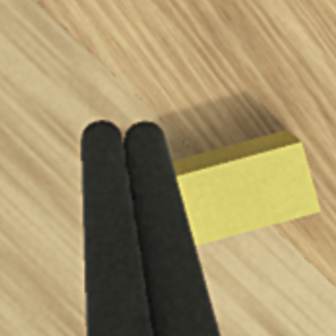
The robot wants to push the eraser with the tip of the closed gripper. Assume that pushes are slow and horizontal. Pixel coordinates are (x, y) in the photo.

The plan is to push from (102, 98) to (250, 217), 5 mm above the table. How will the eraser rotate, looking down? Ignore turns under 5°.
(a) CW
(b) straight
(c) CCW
c
